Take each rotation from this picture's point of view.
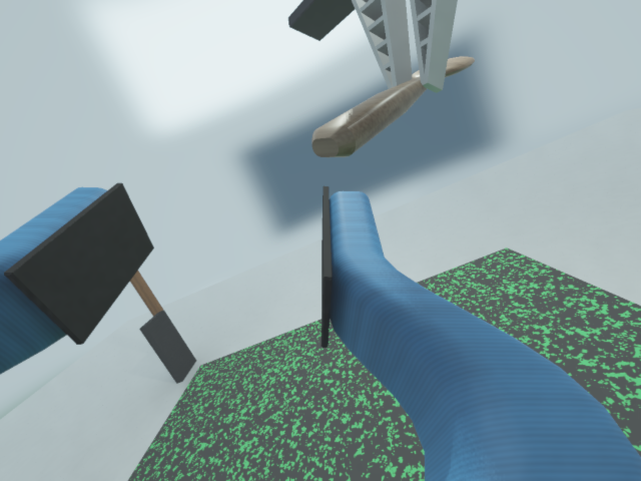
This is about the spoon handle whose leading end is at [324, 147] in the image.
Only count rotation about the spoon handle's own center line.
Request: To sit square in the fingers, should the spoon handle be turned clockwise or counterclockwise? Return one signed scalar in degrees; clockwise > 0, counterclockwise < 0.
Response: -16
